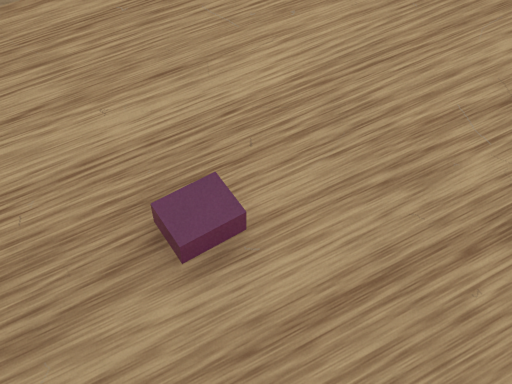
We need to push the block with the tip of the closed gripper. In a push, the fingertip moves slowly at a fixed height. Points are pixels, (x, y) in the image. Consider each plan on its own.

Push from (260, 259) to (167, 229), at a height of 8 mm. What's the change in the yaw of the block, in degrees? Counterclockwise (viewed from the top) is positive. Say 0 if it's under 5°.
-40

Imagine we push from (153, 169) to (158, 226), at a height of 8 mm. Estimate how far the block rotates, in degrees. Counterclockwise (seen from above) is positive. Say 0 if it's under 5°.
35

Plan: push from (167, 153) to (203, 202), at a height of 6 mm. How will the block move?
It slides, and turns clockwise by about 25° (seen from above).

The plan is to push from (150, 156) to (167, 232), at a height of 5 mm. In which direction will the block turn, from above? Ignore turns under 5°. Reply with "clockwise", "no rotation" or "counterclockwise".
counterclockwise

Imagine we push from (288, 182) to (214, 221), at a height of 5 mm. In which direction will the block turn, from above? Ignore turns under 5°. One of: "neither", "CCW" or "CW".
CW

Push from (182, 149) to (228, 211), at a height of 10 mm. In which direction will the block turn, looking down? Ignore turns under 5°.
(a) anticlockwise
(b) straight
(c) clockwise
c

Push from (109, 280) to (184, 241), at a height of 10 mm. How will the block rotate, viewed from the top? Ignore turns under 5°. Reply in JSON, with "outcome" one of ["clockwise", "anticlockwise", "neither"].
{"outcome": "anticlockwise"}

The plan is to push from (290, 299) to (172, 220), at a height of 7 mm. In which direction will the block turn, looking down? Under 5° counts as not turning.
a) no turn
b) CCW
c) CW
c

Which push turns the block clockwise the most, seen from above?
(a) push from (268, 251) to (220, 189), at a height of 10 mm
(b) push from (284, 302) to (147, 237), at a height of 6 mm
(b)
